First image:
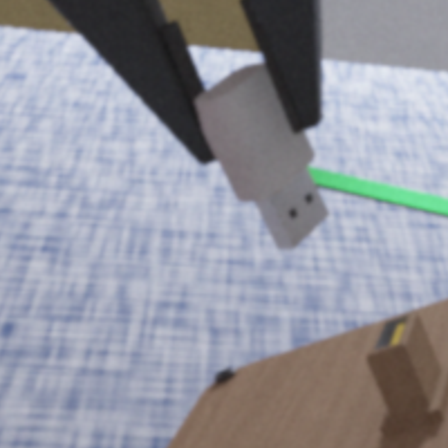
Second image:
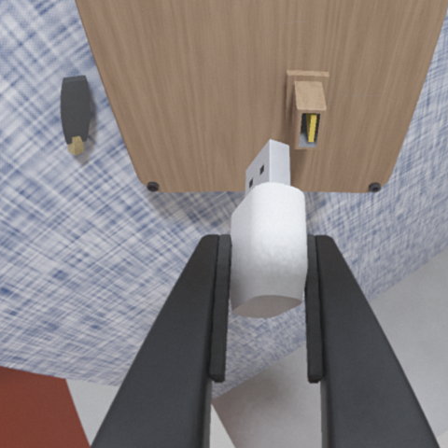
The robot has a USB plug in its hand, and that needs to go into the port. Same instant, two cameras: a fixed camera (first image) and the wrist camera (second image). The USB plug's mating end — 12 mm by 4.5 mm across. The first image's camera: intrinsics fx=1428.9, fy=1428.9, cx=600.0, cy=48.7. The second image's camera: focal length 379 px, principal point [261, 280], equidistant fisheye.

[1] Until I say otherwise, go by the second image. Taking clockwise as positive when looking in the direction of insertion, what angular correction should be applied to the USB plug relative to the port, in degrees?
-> -26°

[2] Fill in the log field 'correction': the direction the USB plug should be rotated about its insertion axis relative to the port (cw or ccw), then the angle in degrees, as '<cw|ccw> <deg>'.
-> ccw 26

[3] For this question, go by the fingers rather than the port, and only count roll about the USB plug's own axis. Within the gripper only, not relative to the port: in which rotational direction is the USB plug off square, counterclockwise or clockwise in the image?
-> Clockwise

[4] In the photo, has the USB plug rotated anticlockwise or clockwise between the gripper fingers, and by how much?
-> It has rotated 26° clockwise between the fingers.

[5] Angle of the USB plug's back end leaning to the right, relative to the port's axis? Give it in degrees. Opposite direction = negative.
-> -1

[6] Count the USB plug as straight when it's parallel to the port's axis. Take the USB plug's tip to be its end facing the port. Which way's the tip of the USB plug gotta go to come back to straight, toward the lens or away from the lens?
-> Away

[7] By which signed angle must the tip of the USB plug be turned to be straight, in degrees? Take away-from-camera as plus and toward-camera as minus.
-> +7°

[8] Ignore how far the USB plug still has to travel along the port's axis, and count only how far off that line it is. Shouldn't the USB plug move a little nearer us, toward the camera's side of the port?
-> No
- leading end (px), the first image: [304, 232]
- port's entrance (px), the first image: [391, 332]
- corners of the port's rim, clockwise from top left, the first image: [385, 322], [409, 314], [398, 342], [373, 350]
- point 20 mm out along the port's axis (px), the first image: [350, 235]
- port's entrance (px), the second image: [309, 130]
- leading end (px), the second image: [266, 157]
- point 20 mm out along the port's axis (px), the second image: [315, 186]
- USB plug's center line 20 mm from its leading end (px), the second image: [265, 242]
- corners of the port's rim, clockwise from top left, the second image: [301, 112], [320, 113], [316, 147], [298, 146]
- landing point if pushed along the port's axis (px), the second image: [266, 100]
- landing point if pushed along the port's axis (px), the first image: [345, 328]

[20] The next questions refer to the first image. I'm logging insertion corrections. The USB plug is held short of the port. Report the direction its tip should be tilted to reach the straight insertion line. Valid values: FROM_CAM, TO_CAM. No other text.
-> TO_CAM

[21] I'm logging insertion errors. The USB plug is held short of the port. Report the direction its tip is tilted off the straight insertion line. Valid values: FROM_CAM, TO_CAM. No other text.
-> FROM_CAM

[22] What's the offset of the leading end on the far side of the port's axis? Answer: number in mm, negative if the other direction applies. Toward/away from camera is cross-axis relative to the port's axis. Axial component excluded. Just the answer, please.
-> 13.0

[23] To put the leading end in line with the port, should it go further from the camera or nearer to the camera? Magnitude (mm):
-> nearer, 13.0 mm

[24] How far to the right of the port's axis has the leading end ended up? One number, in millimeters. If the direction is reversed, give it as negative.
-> -7.4

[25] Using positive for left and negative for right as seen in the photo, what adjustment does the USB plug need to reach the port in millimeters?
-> -7.4 mm
